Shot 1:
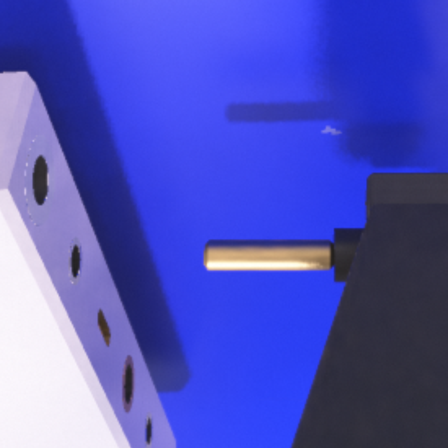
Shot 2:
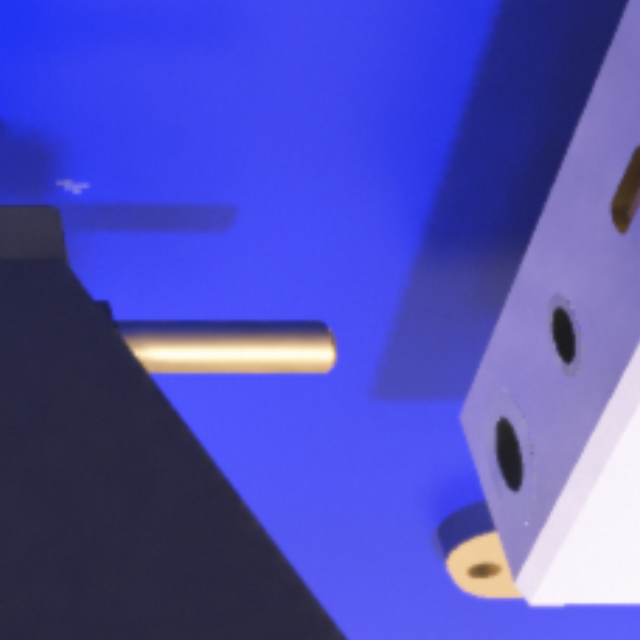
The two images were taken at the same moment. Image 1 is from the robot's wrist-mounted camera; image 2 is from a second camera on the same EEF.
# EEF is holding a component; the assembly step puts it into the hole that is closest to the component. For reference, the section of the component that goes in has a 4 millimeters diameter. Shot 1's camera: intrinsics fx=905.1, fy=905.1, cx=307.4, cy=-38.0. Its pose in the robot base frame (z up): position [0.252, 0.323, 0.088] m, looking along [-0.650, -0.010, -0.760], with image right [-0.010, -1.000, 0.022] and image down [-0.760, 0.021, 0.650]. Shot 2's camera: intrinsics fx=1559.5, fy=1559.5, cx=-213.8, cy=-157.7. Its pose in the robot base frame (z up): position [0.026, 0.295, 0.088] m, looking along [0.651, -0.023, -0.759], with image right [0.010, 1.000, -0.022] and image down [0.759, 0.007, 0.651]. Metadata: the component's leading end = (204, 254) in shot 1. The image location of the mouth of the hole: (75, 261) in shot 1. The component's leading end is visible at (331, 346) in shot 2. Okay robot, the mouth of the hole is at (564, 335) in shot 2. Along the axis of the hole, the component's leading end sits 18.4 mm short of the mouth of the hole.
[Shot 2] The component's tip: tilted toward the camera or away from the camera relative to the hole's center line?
away

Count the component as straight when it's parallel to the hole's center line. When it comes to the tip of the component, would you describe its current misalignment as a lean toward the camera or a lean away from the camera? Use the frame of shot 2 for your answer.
Away

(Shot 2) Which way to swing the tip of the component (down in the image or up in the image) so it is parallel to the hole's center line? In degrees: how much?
up, 1 deg

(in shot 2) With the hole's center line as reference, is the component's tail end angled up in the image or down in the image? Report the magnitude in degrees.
up, 1 deg

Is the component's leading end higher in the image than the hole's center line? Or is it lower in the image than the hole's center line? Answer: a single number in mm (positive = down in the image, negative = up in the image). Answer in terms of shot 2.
0.6

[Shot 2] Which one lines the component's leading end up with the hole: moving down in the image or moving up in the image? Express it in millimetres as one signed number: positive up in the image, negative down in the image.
0.6

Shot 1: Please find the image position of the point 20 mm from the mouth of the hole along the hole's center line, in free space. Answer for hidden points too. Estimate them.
(217, 253)

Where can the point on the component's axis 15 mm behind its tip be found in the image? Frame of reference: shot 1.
(312, 254)

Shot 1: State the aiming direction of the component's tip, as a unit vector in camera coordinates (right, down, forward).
[-1.00, 0.00, 0.00]

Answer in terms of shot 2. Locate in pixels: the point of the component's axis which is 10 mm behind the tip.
(207, 346)

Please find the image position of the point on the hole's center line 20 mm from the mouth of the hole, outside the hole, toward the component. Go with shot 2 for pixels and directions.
(310, 339)

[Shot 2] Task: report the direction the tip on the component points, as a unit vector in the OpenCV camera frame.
[1.00, 0.00, 0.00]

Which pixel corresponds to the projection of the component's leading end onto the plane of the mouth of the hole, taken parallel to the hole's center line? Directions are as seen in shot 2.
(564, 342)

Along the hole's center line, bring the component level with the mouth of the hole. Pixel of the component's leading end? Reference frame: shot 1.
(74, 262)
